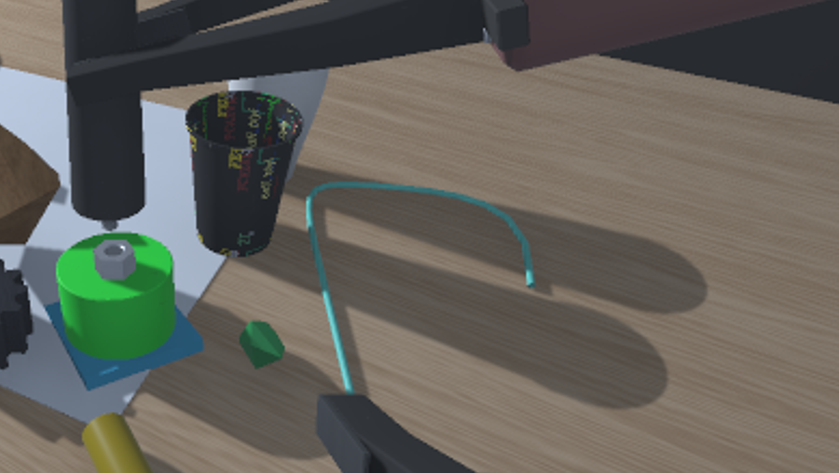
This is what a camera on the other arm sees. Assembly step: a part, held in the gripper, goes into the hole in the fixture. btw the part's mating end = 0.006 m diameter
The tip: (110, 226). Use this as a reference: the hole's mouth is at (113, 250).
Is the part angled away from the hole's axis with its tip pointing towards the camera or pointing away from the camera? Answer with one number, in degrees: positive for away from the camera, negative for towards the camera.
0.5
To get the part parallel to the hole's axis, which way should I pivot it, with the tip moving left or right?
Right
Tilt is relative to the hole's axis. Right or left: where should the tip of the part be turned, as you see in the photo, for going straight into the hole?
right
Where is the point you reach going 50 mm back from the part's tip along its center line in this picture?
(103, 95)
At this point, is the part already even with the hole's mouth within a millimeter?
No
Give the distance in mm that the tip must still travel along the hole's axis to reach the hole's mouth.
12 mm
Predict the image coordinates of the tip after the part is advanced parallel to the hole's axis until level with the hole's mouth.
(112, 253)
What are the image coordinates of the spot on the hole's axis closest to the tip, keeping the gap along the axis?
(111, 223)
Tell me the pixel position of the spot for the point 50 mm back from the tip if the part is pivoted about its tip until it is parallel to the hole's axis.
(97, 95)
